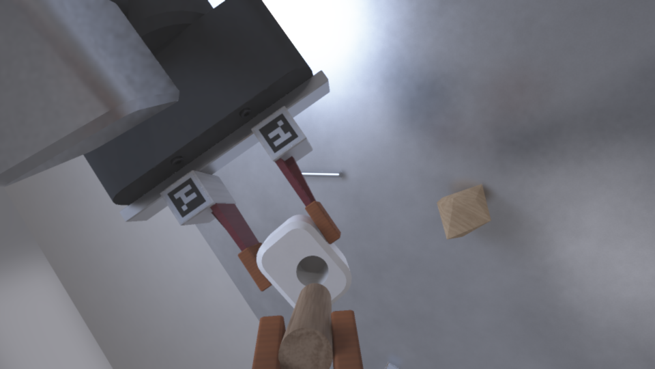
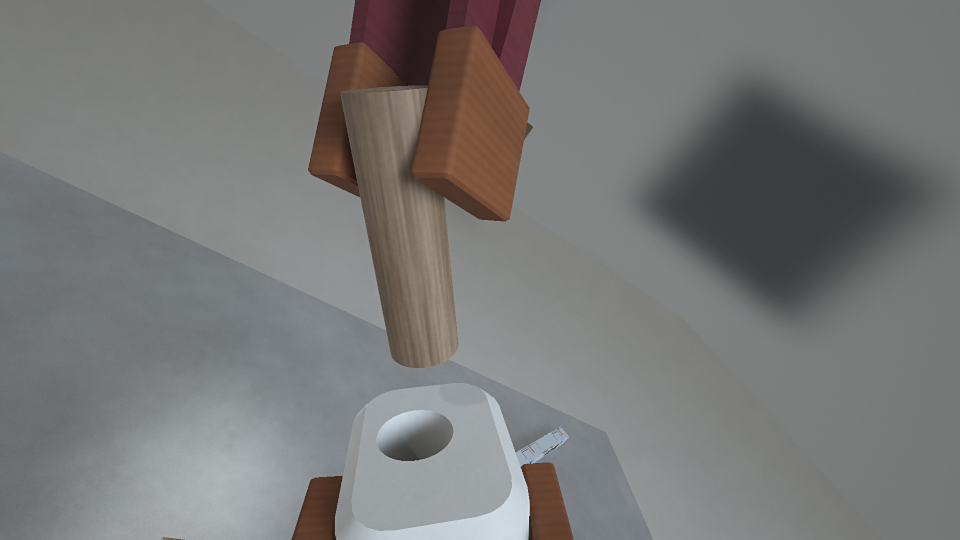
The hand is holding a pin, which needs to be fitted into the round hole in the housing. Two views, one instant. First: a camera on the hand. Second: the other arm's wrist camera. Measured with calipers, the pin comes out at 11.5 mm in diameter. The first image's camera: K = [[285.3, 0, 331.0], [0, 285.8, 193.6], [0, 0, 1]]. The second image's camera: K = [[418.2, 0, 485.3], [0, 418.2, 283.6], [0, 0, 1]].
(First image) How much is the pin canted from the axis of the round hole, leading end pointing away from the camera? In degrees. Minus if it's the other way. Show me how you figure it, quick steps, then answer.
If it were straight, the pin would be seen about 25° from end-on
It's seen about 16° from end-on
Its rear end leans 25 - 16 = 9° towards the camera, so its leading end points away from the camera
Answer: +9

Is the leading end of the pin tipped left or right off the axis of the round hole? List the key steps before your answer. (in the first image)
Leading end at (314, 299)
30 mm back along its center line: (308, 336)
If it were straight, that would be at (314, 354)
The difference has a component of 6.3 px left
At about 4.08 px/mm, that's 6.3 / 4.08 = 1.5 mm
Its rear end leans asin(1.5 / 30) = 3° that way, so its leading end points right
Answer: right

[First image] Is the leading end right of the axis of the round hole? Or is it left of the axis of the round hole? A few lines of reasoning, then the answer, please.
Leading end at (314, 299), round hole at (312, 271)
Gap along the axis ≈ 13.9 mm
Pushed straight in, it lands at (314, 284)
Its miss has a component of 2.6 px right
Scale that way ≈ 2.52 px/mm
Offset = 2.6 / 2.52 = 1.0 mm
Answer: right

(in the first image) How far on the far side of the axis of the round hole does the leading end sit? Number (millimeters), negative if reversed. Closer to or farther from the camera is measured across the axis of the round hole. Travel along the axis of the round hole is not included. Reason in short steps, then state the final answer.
The first image: leading end at (314, 299), round hole at (312, 271)
The second image: leading end at (424, 346), round hole at (415, 433)
Let g be the gap along the axis, d the offset away from the first image's camera, and s the offset to the right in the first image
s ≈ 1.0 mm
In the first image it looks 9.6 mm out along the axis: 0.33 g + 0.94 d - 0.01 s = 9.6
In the second image it looks 13.7 mm out along the axis: 0.79 g + 0.45 d + 0.42 s = 13.7
Solving: g = 13.7 mm, d = 5.4 mm
Answer: +5.4
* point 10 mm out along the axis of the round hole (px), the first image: (312, 281)
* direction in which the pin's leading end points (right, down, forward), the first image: [-0.01, 0.07, 1.00]
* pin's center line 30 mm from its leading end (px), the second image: (398, 167)
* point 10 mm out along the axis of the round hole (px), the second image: (410, 382)
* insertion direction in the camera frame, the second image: [0.02, 0.94, 0.33]
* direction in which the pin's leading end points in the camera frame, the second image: [0.05, 0.88, 0.47]
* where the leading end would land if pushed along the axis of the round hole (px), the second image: (429, 414)

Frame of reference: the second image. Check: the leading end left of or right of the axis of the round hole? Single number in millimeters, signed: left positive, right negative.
-2.7

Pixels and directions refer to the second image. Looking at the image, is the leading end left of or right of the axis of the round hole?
right
